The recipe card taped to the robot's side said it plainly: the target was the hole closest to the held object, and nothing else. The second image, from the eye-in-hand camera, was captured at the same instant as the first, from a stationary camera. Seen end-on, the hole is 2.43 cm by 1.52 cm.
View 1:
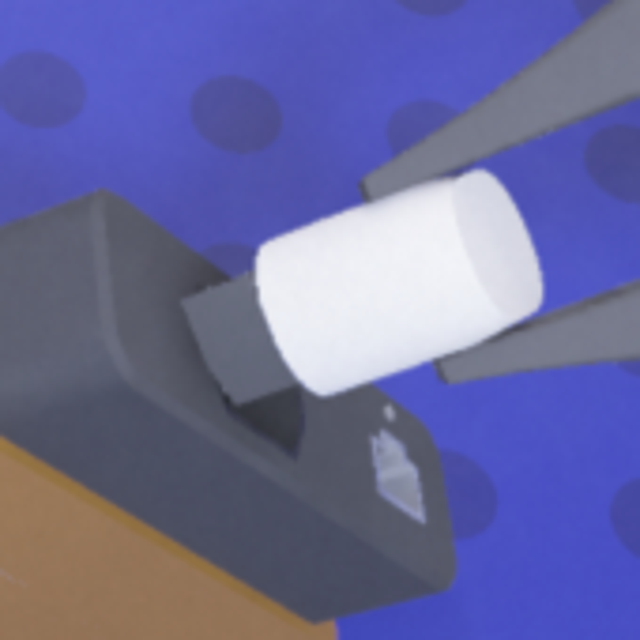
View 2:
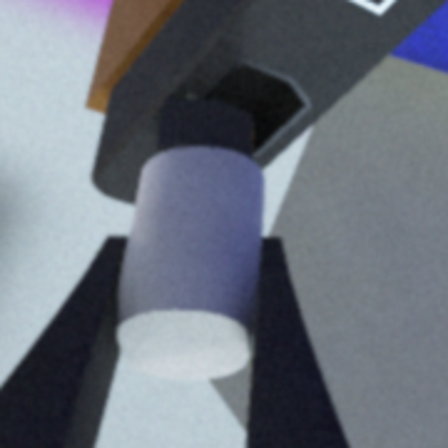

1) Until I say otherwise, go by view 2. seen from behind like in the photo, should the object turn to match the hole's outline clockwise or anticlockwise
clockwise

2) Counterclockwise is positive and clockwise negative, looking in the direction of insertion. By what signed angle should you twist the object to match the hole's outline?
-32°

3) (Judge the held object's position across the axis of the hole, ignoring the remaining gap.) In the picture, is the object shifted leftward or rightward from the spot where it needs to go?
It's shifted leftward.

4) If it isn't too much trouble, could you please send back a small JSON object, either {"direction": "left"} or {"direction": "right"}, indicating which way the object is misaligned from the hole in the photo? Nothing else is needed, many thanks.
{"direction": "left"}

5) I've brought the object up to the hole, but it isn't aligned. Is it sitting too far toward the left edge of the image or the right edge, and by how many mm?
The left edge, 5.4 mm

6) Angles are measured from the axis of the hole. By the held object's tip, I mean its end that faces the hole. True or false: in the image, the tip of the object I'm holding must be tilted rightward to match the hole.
False

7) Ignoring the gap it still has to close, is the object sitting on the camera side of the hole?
No

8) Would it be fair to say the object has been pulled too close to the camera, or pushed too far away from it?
pushed

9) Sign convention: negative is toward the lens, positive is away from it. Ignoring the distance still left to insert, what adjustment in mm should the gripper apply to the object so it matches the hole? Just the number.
-5.3
